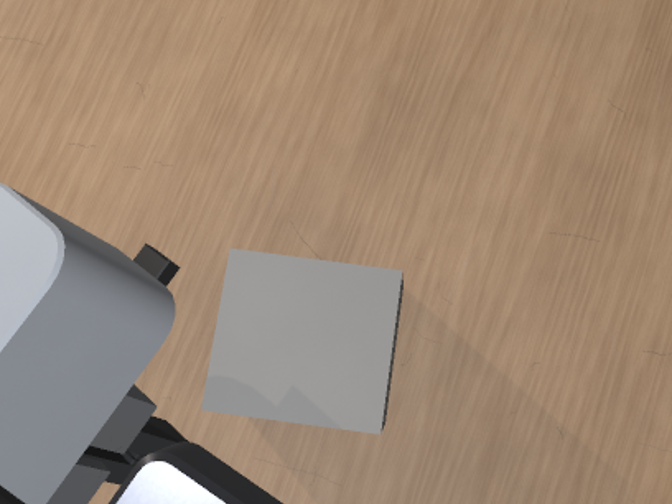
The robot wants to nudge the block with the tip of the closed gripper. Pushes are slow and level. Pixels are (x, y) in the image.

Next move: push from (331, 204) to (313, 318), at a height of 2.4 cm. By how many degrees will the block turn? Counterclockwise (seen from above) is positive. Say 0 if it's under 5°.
0
